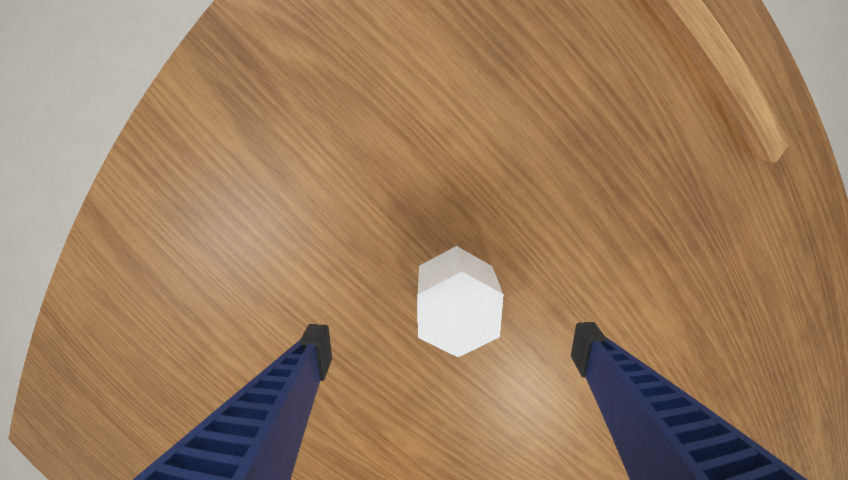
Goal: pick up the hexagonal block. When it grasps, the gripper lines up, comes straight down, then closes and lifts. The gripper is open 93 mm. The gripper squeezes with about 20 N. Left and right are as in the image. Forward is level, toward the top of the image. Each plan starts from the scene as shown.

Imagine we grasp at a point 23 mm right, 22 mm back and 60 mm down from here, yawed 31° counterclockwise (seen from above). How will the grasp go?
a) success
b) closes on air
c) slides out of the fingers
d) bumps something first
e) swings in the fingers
d

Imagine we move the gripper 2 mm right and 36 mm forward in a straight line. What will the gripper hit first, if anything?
Nothing

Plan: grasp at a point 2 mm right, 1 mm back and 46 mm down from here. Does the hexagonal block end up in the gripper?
Yes.

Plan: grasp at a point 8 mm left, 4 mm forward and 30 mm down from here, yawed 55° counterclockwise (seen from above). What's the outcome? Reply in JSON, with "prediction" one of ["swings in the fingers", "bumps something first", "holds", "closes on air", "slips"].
{"prediction": "holds"}

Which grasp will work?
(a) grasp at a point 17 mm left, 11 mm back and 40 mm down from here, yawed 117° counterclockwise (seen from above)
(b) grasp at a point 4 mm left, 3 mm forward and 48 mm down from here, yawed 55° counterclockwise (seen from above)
(b)

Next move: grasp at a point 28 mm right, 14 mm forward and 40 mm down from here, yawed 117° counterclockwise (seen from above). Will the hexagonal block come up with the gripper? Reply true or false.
false

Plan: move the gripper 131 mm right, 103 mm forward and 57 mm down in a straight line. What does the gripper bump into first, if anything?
The hammer

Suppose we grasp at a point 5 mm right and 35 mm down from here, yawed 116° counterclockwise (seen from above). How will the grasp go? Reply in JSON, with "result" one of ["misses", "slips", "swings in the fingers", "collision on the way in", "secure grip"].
{"result": "secure grip"}

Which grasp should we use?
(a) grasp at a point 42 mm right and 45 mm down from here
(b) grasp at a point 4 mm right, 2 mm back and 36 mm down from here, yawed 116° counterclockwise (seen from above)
(b)

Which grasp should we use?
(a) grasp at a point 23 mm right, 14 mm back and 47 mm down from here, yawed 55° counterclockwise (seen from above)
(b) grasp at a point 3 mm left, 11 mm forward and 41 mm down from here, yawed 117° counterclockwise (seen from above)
(b)
